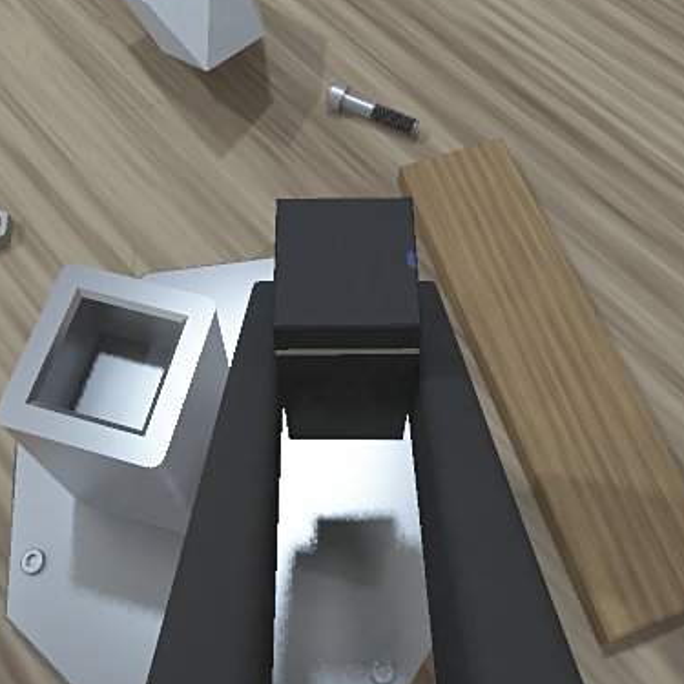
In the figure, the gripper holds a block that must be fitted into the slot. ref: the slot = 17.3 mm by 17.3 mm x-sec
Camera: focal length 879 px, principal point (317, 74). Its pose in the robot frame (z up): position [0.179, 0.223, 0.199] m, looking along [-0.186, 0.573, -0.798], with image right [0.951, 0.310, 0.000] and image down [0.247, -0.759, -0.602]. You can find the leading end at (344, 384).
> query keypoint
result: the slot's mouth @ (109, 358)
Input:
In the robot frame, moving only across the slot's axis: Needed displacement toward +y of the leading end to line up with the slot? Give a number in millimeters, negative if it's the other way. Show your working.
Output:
Move to the right ≈ -33.7 mm, along [0.81, 0.58, 0.00]
Move further from the camera ≈ 15.7 mm, along [-0.58, 0.81, 0.00]
y: -33.7 × 0.58 + 15.7 × 0.81 = -6.8 mm
Answer: -6.8
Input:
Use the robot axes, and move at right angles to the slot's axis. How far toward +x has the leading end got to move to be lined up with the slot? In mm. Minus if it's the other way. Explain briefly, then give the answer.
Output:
Move to the right ≈ -33.7 mm, along [0.81, 0.58, 0.00]
Move further from the camera ≈ 15.7 mm, along [-0.58, 0.81, 0.00]
x: -33.7 × 0.81 + 15.7 × -0.58 = -36.4 mm
Answer: -36.4
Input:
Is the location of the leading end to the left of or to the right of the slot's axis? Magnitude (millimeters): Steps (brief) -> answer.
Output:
Leading end at (344, 384), slot at (109, 358)
Gap along the axis ≈ 2.5 mm
Pushed straight in, it lands at (344, 389)
Its miss has a component of 220.7 px to the right
Scale that way ≈ 6.56 px/mm
Offset = 220.7 / 6.56 = 33.6 mm
Answer: 33.6 mm right
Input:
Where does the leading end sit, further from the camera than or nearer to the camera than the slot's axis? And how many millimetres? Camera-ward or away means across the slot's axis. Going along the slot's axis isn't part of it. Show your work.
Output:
Leading end at (344, 384), slot at (109, 358)
Gap along the axis ≈ 2.5 mm
Pushed straight in, it lands at (344, 389)
Its miss has a component of 99.5 px nearer to the camera
Scale that way ≈ 6.35 px/mm
Offset = 99.5 / 6.35 = 15.7 mm
Answer: 15.7 mm nearer
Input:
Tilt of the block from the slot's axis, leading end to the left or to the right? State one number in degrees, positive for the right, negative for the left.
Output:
1
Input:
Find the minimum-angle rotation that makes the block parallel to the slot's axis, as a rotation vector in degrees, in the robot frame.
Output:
[2, 2, 0]
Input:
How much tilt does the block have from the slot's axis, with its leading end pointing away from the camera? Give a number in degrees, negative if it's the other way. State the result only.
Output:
-2
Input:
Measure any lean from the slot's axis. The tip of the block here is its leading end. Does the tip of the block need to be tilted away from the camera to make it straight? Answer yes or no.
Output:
yes
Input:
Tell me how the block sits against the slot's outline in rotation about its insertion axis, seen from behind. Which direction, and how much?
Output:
Counterclockwise, 15 degrees
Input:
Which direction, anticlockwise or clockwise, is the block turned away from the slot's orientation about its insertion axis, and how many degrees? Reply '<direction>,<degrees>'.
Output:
anticlockwise,15
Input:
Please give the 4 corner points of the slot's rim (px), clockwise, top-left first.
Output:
(80, 294), (180, 320), (140, 428), (34, 398)
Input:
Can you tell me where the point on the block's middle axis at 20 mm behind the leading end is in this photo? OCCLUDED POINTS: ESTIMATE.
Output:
(345, 331)
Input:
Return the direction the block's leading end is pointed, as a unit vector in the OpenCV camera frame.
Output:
[0.02, 0.63, 0.78]
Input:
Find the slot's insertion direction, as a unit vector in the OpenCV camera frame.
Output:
[0.00, 0.60, 0.80]
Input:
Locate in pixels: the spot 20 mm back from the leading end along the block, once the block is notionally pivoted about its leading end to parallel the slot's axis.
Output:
(348, 336)
